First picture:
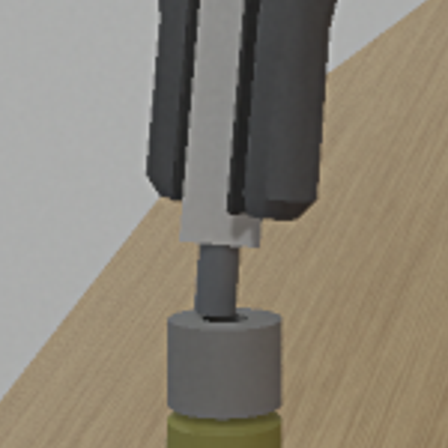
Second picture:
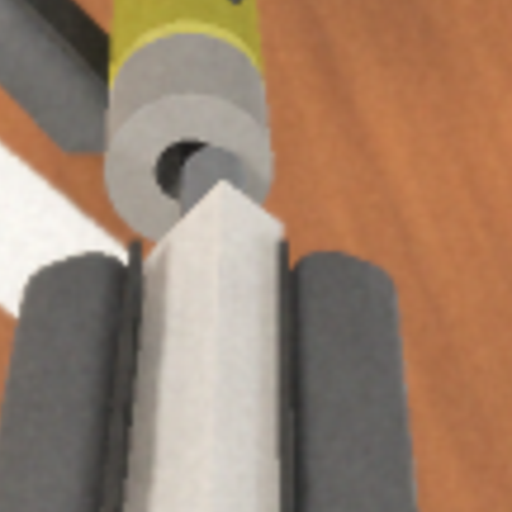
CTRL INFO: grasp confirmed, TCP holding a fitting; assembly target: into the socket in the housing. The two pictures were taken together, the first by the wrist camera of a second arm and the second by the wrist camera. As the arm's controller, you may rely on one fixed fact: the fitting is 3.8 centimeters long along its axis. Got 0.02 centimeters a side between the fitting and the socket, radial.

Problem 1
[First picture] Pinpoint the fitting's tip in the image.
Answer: (214, 312)
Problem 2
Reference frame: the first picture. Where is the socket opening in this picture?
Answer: (225, 318)
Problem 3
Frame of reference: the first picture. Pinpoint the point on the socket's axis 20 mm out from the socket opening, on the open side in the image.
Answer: (226, 106)
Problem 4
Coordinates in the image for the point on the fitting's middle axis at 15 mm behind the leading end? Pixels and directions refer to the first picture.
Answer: (227, 155)
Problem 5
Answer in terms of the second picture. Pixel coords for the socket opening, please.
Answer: (188, 171)
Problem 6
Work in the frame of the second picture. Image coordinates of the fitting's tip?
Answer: (214, 172)
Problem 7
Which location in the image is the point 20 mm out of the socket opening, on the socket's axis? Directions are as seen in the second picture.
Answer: (193, 384)
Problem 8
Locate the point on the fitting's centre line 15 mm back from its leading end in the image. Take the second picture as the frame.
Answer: (206, 339)
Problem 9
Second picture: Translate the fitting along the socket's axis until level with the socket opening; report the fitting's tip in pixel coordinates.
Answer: (213, 170)
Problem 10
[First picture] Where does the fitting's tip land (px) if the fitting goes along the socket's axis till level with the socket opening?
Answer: (214, 315)
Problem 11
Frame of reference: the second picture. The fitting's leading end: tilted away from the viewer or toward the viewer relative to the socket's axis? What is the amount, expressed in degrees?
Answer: 3° toward
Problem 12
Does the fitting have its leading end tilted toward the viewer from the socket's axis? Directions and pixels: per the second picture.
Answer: yes
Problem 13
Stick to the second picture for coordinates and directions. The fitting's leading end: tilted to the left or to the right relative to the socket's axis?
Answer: right
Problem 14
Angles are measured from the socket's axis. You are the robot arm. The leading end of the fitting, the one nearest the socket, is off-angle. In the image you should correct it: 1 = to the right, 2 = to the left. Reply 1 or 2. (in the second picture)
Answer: 2
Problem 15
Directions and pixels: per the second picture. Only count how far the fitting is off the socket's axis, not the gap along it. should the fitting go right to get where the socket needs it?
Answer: no
